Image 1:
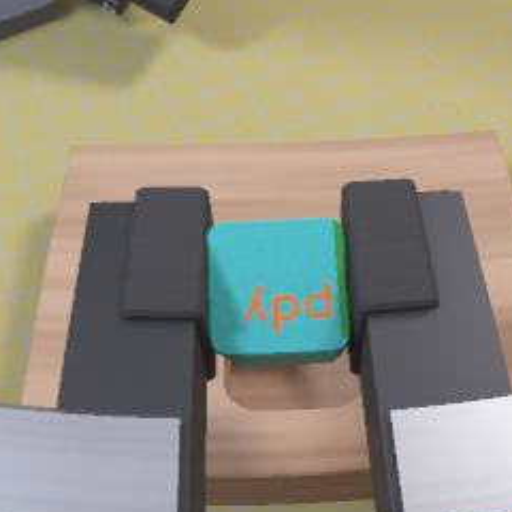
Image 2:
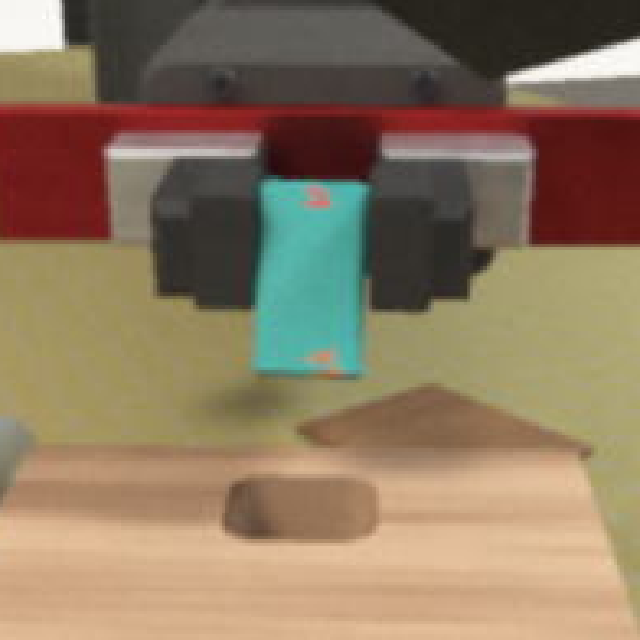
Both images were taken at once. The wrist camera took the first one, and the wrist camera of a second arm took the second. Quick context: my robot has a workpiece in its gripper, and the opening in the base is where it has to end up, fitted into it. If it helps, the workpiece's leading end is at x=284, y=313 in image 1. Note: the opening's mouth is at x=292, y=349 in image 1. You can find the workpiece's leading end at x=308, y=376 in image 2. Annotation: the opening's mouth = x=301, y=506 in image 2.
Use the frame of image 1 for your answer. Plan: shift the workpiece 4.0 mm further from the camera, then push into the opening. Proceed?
Not yet. Tilt the workpiece's back end 23.2° further from the camera, pivoting on its tip. Then make that move, and push it straight in.
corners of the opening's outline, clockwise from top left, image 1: x=224, y=294, x=354, y=289, x=368, y=405, x=223, y=411
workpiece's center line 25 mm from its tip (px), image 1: x=277, y=288
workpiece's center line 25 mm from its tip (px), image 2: x=316, y=205
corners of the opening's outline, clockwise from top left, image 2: x=232, y=474, x=376, y=476, x=377, y=542, x=217, y=540
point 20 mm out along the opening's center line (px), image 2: x=299, y=383
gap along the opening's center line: 19.7 mm
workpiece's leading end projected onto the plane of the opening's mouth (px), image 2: x=309, y=495
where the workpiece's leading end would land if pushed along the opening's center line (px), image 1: x=286, y=369
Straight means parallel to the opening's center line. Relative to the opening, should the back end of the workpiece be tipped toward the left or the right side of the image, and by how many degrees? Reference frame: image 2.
Toward the left side, 2.8 degrees
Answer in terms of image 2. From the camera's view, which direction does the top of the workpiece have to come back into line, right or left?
Left
